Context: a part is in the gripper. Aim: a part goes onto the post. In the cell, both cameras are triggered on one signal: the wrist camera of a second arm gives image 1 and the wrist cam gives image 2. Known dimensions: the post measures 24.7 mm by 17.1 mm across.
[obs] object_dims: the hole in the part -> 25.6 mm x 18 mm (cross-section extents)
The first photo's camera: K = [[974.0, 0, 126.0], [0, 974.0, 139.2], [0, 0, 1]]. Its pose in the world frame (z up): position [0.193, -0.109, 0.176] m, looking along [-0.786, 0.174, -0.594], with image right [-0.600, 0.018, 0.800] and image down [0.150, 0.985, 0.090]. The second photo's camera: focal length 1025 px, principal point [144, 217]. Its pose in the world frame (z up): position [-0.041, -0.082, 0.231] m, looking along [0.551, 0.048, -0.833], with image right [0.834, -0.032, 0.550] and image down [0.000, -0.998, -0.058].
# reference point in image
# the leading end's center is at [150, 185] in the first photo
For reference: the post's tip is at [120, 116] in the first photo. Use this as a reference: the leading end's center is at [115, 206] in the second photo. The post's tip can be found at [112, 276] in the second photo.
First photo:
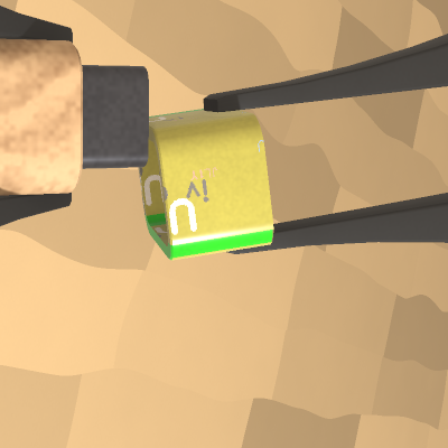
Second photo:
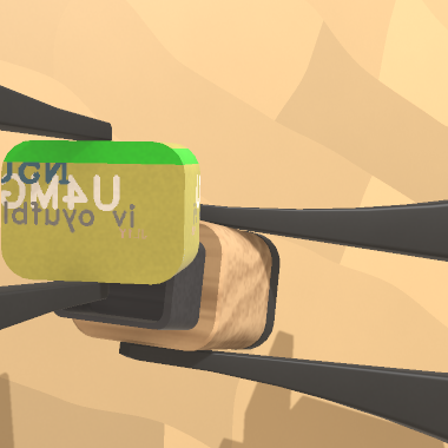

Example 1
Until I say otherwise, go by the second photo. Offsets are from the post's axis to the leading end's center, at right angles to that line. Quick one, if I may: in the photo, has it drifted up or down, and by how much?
Up, 12.6 mm
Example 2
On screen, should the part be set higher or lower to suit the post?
lower
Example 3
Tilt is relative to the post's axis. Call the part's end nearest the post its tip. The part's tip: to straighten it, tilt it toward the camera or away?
Toward, by 16°.
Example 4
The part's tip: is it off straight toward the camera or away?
Away, by 16°.
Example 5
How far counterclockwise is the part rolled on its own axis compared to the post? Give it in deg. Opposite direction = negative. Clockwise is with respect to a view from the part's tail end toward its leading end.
3
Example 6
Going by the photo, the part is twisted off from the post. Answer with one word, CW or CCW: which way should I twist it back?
CW
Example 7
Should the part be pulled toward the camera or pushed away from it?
pushed
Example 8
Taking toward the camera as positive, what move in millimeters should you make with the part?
-0.9 mm
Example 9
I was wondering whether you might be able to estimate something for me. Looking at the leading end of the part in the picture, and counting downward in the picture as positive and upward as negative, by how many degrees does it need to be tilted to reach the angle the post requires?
+7°
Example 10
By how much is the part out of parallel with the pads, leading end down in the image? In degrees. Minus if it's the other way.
-4
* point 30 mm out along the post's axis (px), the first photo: [266, 115]
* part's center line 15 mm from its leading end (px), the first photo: [232, 173]
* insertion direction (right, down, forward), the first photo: [-0.92, 0.01, -0.39]
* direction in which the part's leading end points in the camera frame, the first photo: [-0.98, 0.14, -0.11]
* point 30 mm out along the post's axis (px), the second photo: [22, 267]
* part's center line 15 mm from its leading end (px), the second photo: [94, 210]
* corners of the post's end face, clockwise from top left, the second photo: [60, 225], [179, 235], [168, 331], [49, 315]
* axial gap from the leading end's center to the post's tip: 5.2 mm
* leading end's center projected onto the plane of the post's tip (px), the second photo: [128, 209]
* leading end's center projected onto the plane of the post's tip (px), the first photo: [124, 186]
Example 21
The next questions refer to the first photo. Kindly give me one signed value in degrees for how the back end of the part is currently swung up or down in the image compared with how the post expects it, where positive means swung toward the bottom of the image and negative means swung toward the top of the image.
-7°
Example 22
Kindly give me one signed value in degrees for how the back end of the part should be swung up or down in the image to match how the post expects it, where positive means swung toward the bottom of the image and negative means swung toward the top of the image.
+7°
